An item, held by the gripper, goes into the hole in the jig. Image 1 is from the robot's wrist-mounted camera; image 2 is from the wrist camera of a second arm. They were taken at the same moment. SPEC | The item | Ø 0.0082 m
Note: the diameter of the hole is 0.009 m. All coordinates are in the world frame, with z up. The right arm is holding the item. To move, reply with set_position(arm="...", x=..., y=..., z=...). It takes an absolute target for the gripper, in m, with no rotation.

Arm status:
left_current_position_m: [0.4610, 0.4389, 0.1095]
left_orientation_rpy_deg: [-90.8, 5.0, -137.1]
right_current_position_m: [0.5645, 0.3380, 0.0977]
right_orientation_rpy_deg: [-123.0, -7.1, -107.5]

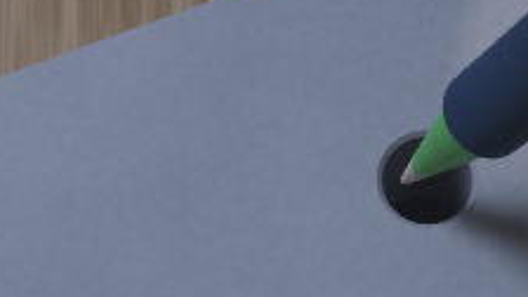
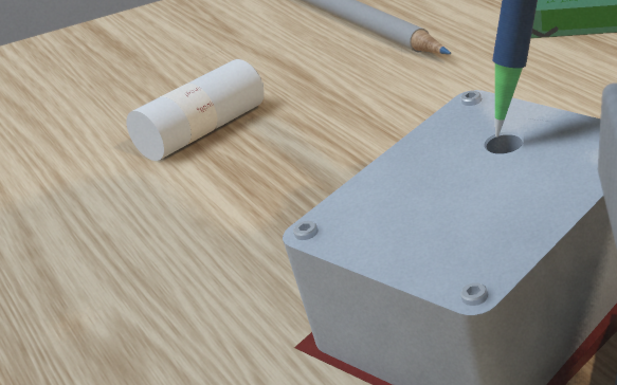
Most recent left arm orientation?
[-90.8, 5.0, -137.1]
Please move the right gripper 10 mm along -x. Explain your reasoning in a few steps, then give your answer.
Now at [0.5645, 0.3380, 0.0977]
Move by [-0.0100, 0.0000, 0.0000]
x: 0.5645 - 0.0100 = 0.5545
y: 0.3380 + 0.0000 = 0.3380
z: 0.0977 + 0.0000 = 0.0977
Answer: set_position(arm="right", x=0.5545, y=0.3380, z=0.0977)
